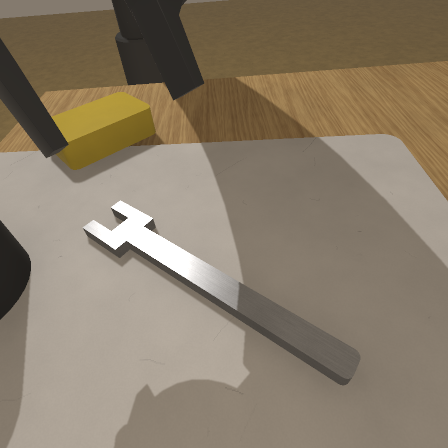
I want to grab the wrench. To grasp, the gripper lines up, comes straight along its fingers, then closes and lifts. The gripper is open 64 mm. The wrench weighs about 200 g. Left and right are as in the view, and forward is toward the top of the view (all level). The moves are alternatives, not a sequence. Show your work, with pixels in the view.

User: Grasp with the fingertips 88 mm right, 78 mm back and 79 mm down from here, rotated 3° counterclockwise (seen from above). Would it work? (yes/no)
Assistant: Open fingertips: (296, 420) and (364, 306)
Their height above the table: 8 mm
Way in: clear.
The fingers overlap it by 8 mm from their tips.
Width at the pads: 15 mm
Once gripped, the pads press on it head-on.
Weight: about 200 g
Center of mass: (190, 270)
The pads can hold that.
Answer: yes

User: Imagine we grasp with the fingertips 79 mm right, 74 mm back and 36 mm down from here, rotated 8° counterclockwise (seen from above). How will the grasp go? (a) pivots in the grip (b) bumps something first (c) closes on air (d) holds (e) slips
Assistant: Open fingertips: (289, 379) and (363, 243)
Their height above the table: 51 mm
Way in: clear.
Between the pads: nothing. They close 42 mm short of it.
Answer: c

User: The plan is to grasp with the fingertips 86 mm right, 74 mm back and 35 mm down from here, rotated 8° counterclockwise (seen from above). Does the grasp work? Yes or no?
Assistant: Open fingertips: (312, 377) and (380, 240)
Their height above the table: 52 mm
Way in: clear.
Between the pads: nothing. They close 43 mm short of it.
Answer: No
